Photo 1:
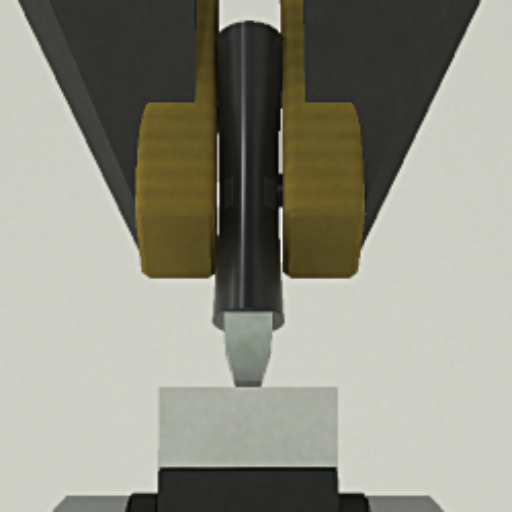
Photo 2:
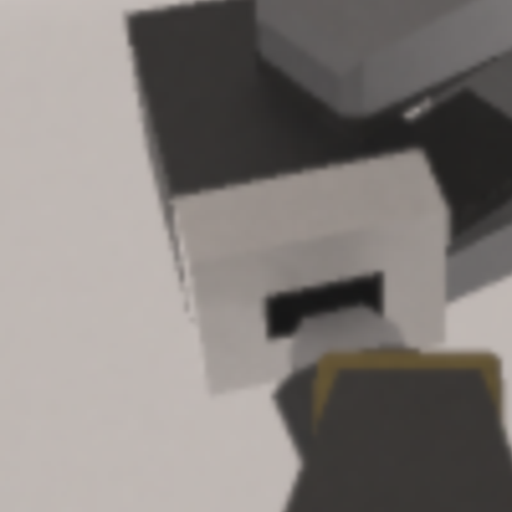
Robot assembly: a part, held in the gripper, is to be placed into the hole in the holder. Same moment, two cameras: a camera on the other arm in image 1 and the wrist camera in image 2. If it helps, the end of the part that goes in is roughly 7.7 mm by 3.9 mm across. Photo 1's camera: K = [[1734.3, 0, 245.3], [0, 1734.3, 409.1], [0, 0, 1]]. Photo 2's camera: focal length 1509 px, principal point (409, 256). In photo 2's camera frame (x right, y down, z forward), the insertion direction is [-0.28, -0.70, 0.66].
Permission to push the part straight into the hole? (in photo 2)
Yes. It's lined up and straight, so push it straight in.
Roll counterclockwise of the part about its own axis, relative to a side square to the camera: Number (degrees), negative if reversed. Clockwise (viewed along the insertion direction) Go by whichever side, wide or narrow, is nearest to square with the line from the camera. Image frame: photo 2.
-10
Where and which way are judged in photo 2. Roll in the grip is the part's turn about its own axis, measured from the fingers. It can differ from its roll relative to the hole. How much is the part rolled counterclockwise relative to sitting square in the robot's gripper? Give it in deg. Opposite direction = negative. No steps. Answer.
0
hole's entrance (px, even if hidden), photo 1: (248, 404)
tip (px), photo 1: (247, 384)
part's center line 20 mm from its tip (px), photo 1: (249, 157)
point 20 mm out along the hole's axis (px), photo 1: (247, 175)
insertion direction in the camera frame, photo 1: [0.00, 0.99, -0.15]
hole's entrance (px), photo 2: (324, 306)
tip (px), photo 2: (334, 322)
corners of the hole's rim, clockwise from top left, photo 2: (262, 296), (382, 270), (383, 316), (267, 341)
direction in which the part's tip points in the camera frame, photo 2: [-0.27, -0.69, 0.66]
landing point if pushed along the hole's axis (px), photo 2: (328, 305)
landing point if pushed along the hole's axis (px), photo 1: (247, 403)
